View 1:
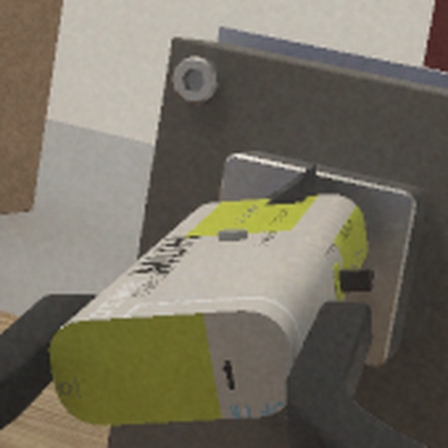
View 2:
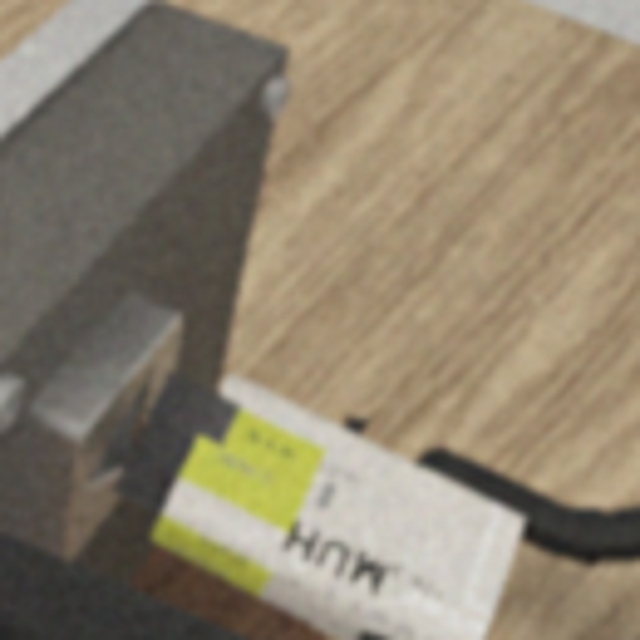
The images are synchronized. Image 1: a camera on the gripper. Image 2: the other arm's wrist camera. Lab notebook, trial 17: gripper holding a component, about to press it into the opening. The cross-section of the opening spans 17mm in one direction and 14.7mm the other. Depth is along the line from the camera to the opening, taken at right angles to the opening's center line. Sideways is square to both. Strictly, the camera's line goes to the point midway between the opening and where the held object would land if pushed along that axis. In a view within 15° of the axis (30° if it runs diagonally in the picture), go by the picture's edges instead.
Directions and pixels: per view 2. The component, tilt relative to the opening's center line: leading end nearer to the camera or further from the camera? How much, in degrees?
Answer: Nearer, 12 deg
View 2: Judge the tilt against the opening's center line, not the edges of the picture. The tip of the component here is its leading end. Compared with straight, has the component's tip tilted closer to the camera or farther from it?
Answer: Closer to the camera.
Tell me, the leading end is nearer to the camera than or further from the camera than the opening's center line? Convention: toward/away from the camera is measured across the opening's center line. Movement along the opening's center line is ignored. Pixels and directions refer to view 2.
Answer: Nearer
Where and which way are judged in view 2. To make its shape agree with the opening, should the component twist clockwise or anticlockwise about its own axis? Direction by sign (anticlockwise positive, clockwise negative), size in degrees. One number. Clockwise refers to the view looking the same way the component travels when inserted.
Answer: -15
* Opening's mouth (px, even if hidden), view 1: (304, 260)
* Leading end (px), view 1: (290, 223)
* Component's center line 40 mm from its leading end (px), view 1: (188, 348)
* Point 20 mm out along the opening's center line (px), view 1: (246, 287)
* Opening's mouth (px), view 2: (123, 441)
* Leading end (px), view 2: (142, 430)
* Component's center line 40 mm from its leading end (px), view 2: (448, 586)
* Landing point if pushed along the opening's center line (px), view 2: (122, 420)
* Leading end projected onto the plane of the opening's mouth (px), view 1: (298, 220)
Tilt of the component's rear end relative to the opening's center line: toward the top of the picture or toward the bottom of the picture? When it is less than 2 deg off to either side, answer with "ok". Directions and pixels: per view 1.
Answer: Down
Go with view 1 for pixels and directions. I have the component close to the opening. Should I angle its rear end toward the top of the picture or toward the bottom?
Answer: Top
